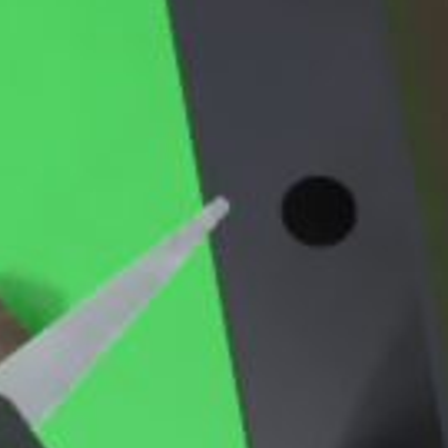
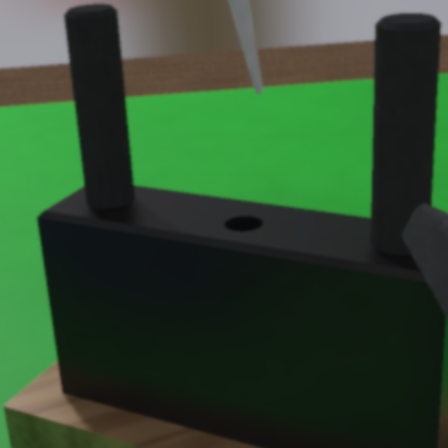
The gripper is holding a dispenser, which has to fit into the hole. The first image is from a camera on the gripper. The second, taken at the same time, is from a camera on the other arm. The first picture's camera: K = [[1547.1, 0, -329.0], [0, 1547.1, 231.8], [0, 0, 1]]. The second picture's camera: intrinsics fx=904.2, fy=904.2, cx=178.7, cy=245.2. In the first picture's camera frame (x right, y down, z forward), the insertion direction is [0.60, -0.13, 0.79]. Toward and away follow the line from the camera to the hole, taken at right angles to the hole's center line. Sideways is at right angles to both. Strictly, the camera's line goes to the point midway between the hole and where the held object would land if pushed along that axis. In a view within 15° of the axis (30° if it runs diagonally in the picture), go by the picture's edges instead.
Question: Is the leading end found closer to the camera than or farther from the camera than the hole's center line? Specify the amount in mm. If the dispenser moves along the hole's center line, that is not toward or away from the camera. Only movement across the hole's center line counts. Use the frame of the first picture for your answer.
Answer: 0.0 mm
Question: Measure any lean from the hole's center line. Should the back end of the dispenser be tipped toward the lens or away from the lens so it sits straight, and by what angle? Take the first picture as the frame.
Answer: Toward the lens, 21°
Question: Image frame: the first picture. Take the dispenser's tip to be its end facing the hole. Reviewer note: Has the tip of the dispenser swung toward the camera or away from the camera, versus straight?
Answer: The tip has swung 21° toward the camera.
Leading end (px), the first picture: [222, 204]
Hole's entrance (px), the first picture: [318, 211]
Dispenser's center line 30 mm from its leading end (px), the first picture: [50, 365]
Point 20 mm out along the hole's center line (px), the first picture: [265, 234]
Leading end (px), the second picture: [259, 93]
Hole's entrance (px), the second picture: [243, 223]
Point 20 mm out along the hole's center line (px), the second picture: [239, 132]
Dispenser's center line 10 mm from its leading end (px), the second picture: [248, 43]
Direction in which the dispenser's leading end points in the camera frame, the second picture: [0.22, 0.98, 0.01]
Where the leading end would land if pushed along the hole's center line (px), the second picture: [264, 224]
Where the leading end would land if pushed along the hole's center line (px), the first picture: [302, 176]
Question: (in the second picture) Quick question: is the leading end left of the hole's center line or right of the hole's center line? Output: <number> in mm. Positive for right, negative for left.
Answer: 4.2
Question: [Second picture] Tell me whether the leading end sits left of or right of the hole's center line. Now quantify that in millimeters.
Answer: Right, 4.2 mm
